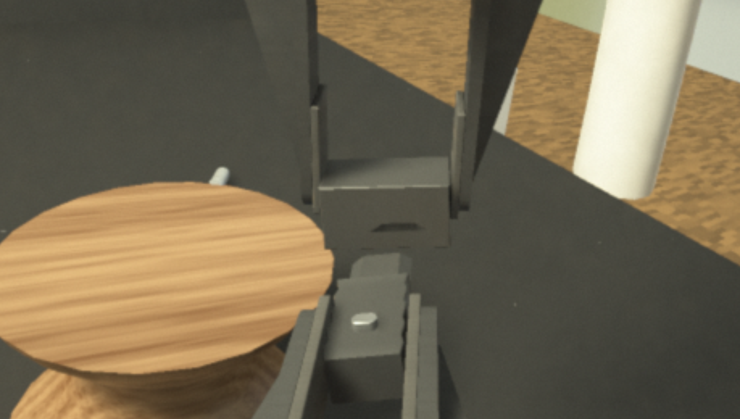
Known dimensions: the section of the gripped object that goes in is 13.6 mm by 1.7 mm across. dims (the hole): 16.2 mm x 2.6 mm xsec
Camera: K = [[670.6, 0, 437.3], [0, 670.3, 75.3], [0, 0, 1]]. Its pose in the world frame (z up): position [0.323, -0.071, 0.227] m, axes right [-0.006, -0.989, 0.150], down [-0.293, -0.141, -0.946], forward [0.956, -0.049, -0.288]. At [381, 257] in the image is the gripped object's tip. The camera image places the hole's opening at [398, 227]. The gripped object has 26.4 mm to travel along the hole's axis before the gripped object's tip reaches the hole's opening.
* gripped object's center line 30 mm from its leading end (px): [369, 353]
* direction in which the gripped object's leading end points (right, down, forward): [0.00, -0.34, 0.94]
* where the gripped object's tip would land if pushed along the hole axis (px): [389, 198]
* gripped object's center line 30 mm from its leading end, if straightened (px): [369, 353]
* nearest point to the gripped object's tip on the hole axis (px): [392, 290]

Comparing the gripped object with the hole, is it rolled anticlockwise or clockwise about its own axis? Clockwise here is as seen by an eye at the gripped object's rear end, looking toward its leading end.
anticlockwise

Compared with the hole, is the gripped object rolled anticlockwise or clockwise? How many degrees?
anticlockwise, 5°

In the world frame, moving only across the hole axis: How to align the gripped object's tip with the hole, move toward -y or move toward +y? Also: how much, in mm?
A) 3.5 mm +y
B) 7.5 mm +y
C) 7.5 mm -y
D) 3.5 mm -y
D

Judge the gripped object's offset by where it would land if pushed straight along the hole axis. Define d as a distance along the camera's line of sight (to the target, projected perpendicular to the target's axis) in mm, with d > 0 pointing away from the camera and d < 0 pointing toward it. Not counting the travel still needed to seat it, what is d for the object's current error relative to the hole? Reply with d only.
-8.6

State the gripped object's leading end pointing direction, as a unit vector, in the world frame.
[1.00, 0.00, 0.05]

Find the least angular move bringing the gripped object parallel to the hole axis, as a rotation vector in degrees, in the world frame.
[0, 0, 0]

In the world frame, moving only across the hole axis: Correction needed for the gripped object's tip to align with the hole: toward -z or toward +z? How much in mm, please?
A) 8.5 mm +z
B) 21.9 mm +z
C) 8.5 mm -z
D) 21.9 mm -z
C
